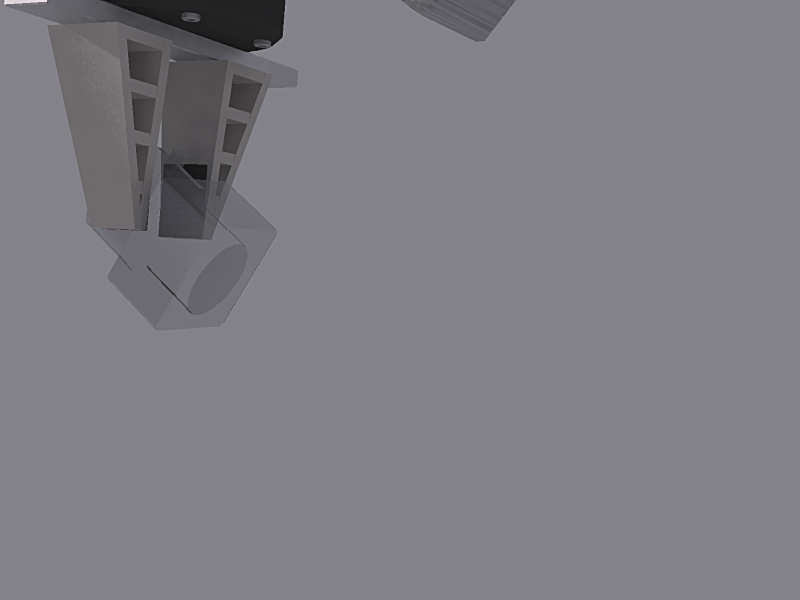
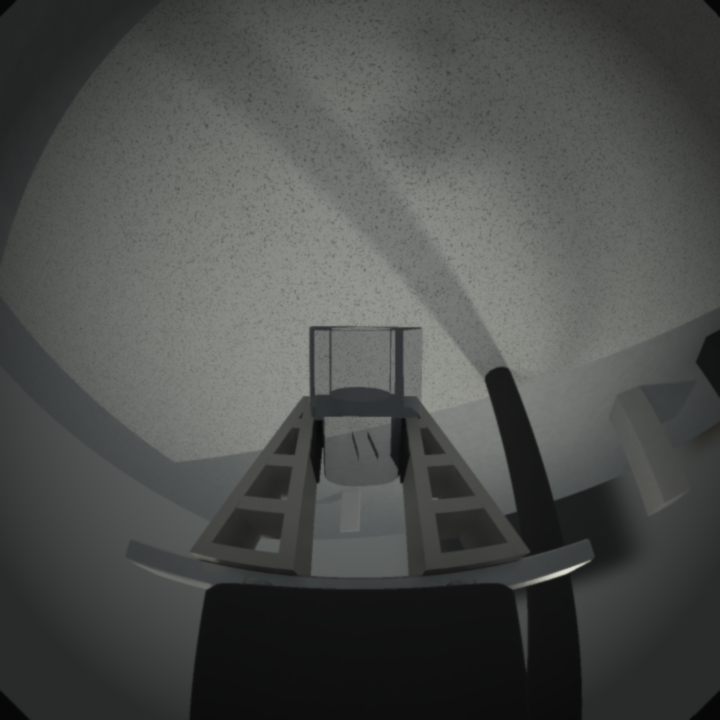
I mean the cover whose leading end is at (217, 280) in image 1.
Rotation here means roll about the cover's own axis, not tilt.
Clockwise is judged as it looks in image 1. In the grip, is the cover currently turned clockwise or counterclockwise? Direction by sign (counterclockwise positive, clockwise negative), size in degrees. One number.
6
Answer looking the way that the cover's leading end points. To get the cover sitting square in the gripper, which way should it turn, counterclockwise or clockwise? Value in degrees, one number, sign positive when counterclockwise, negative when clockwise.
6
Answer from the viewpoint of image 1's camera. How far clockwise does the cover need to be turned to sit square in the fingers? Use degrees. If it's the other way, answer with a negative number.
6
